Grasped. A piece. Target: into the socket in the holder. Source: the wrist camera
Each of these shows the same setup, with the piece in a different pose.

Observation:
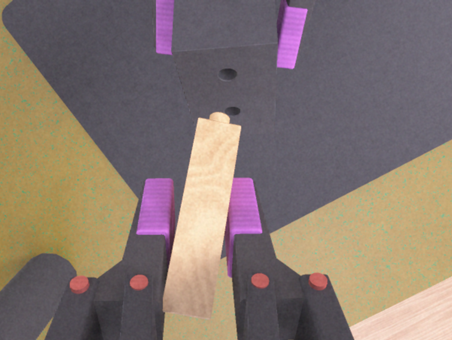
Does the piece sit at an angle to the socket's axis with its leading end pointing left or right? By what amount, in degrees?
Right, 9.3°
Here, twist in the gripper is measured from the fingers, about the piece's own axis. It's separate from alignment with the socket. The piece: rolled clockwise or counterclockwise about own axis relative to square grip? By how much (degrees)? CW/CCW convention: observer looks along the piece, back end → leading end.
Clockwise, 3.8°
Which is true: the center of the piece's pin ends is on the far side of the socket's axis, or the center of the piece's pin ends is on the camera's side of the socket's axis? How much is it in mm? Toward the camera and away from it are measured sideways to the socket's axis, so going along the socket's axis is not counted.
Camera's side, 15.9 mm
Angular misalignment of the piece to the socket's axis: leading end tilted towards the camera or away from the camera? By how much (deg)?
Towards, 4.9°

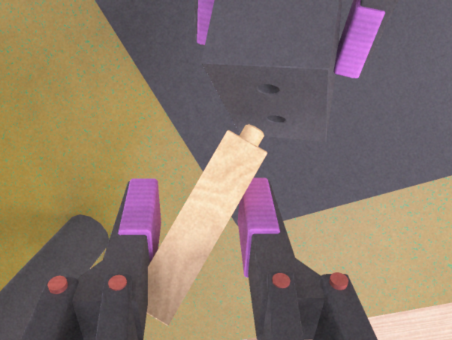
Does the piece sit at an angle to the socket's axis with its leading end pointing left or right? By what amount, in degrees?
Right, 19.7°
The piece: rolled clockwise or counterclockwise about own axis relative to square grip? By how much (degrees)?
Counterclockwise, 3.5°
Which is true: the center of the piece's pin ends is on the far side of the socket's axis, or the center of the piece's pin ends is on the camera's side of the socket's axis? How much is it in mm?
Camera's side, 4.9 mm
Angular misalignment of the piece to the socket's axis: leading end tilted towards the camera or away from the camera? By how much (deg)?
Towards, 5.7°

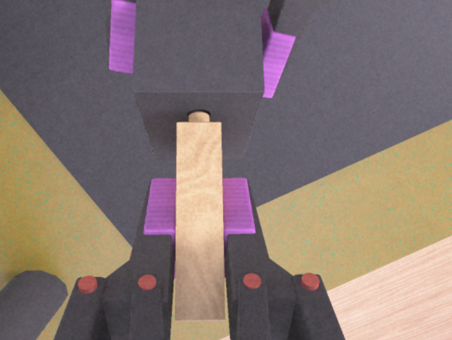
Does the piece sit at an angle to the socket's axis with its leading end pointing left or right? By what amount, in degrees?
0.0°
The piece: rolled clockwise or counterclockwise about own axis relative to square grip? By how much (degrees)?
0.0°
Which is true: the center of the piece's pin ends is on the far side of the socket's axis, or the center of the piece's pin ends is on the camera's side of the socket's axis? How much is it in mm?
0.0 mm
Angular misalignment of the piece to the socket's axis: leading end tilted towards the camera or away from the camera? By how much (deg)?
0.0°

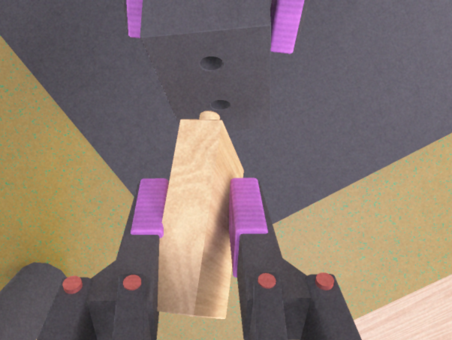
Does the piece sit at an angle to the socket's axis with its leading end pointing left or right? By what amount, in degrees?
Right, 8.1°
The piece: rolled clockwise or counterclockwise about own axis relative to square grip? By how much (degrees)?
Counterclockwise, 14.9°
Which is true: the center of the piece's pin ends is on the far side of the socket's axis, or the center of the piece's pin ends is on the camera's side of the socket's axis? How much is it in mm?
Far side, 8.1 mm
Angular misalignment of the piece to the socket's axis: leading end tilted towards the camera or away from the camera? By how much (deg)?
Towards, 2.1°

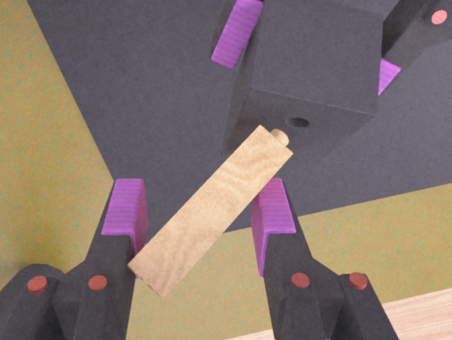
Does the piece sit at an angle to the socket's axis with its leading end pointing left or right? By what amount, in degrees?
Right, 30.7°
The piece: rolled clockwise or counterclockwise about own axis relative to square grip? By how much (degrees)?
Clockwise, 6.6°
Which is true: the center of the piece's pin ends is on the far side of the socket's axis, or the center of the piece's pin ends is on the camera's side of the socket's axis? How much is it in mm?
Far side, 0.7 mm
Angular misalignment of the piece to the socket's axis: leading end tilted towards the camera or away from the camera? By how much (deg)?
Away, 7.9°
